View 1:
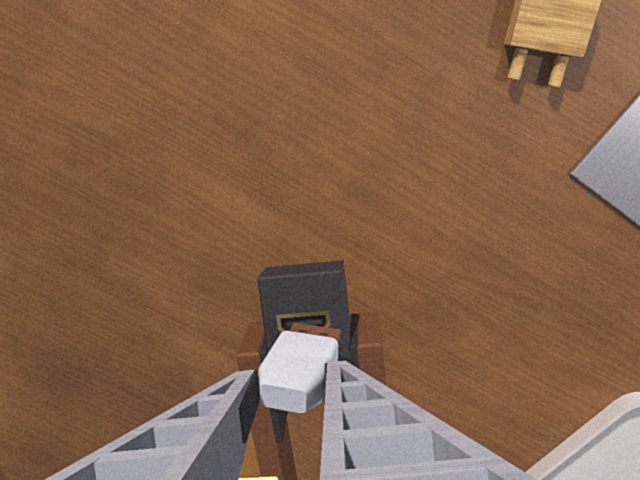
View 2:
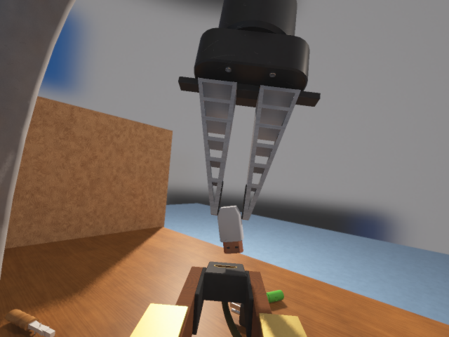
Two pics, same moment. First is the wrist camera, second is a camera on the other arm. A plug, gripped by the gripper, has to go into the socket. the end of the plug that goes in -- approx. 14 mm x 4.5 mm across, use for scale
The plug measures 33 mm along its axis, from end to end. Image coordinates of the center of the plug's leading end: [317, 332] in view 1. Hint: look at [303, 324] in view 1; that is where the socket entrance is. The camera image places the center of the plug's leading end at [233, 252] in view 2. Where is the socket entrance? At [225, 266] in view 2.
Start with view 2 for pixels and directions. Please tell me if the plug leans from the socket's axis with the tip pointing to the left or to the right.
Right

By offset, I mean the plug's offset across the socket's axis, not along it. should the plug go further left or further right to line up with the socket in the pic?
further left

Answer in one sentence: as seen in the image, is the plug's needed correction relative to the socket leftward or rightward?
Its needed correction is leftward.

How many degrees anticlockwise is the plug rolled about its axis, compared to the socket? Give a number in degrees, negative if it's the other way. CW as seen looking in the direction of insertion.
-10

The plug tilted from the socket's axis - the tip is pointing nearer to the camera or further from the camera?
Further

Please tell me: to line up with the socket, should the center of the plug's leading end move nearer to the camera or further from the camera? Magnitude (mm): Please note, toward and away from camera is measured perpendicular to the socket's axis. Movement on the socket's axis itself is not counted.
Nearer, 0.3 mm
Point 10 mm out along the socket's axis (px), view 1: [299, 334]
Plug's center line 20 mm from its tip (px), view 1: [298, 369]
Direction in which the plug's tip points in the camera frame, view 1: [0.25, -0.32, 0.91]
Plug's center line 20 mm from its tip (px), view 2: [230, 225]
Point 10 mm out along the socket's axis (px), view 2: [226, 252]
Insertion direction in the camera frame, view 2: [-0.07, 0.98, -0.20]
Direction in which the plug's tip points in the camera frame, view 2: [0.12, 0.99, -0.05]
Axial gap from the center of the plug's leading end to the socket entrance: 10.0 mm
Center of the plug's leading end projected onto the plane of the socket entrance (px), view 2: [232, 267]
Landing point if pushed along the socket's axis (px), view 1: [320, 322]
